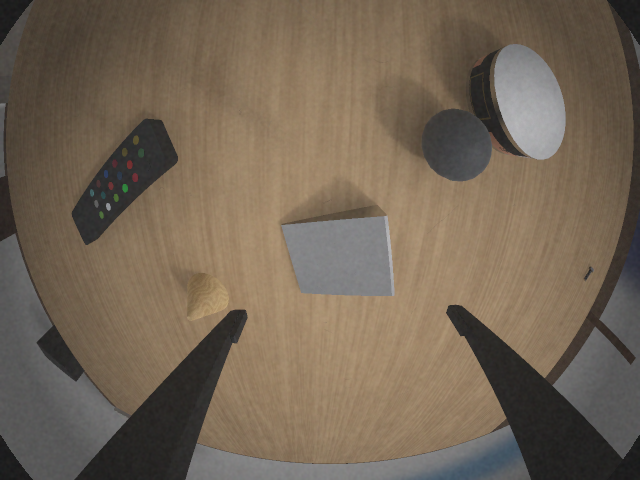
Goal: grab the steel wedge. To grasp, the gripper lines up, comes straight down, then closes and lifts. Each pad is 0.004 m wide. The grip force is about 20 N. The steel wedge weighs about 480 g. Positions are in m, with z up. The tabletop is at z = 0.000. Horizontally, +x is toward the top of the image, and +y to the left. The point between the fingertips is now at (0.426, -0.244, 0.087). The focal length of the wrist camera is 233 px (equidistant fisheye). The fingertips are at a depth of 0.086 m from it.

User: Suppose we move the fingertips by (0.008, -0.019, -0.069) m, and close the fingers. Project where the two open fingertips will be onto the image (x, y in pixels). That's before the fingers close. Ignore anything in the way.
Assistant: (306, 234) and (428, 234)

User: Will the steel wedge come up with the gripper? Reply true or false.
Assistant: false
